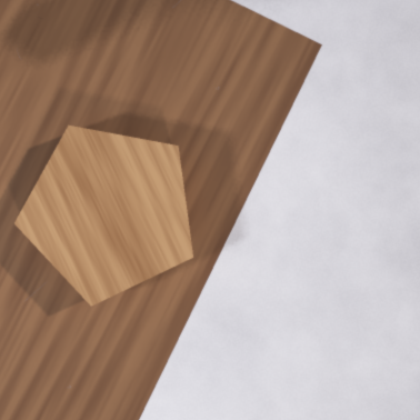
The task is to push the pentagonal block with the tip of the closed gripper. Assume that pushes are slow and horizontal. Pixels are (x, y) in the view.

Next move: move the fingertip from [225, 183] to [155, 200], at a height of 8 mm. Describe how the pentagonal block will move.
It slides along with almost no turn.
